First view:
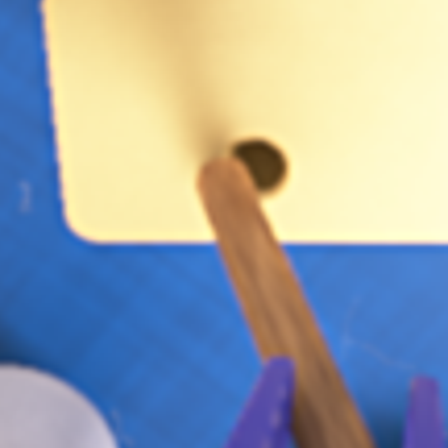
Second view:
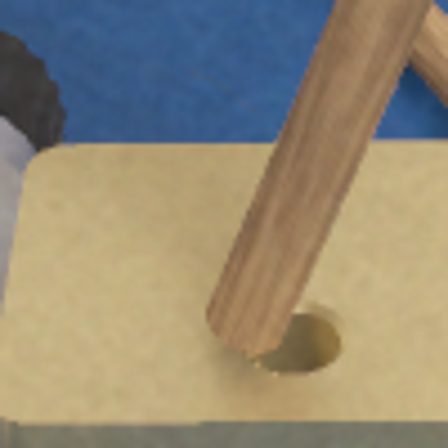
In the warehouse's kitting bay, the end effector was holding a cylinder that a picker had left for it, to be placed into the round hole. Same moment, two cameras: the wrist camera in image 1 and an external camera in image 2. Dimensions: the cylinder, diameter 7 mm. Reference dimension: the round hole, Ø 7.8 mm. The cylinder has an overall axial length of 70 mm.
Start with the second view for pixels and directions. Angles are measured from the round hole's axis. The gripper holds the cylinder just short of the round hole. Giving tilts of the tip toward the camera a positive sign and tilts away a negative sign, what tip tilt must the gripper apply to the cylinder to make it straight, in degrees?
+4°
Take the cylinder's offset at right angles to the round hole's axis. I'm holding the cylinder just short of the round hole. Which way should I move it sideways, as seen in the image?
Right.
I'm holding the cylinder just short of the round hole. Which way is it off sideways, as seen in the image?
Left.
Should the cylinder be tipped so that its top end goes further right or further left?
left
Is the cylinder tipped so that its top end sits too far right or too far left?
right
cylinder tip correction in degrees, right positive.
20
